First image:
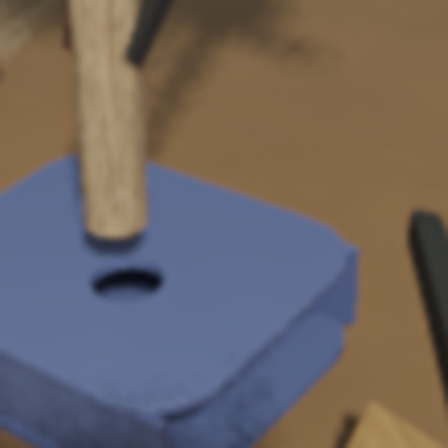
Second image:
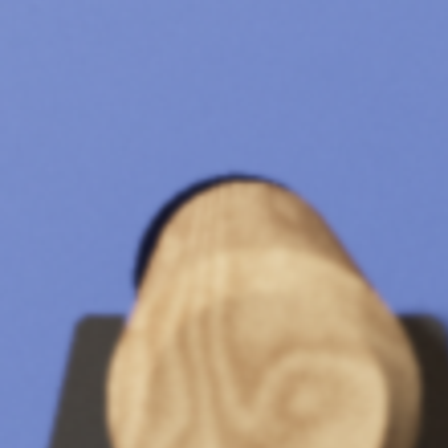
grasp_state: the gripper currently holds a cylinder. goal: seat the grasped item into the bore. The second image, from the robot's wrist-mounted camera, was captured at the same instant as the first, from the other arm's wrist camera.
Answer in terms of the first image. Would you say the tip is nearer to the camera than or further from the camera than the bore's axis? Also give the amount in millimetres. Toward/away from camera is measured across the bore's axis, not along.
0 mm
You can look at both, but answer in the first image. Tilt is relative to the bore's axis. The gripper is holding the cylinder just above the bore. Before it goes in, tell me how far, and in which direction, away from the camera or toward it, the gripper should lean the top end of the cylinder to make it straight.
2 degrees, toward the camera
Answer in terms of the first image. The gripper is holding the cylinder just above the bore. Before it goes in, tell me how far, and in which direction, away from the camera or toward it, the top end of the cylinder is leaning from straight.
2 degrees, away from the camera
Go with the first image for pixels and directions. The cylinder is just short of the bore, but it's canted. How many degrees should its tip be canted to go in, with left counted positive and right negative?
-2°
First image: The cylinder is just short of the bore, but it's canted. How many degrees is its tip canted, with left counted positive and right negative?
+2°
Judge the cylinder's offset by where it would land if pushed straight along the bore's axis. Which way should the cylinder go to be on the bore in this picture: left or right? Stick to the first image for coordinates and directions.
right
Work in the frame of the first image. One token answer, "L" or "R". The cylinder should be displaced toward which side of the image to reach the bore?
R
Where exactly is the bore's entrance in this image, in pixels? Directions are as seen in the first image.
(127, 279)
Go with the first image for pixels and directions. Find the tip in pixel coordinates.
(117, 227)
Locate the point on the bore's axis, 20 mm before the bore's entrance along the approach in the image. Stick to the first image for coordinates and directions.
(121, 216)
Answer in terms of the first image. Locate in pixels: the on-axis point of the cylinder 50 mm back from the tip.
(106, 46)
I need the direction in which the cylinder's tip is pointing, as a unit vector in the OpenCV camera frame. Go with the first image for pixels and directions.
[0.05, 0.84, 0.55]
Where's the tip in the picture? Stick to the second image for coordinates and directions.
(249, 278)
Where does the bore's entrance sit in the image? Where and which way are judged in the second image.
(237, 278)
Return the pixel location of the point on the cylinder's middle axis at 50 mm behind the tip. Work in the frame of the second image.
(258, 356)
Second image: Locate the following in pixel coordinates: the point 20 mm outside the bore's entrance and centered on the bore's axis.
(237, 289)
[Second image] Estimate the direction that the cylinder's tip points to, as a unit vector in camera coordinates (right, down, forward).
[0.00, -0.18, 0.98]
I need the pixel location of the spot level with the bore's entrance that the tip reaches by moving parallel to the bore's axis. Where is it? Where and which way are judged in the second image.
(247, 269)
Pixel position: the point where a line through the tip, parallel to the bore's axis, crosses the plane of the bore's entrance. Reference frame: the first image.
(122, 280)
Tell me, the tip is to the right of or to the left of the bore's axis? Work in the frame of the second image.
right
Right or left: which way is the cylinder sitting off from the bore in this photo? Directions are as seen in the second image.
right
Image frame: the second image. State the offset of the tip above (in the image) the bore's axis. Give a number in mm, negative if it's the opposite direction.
1
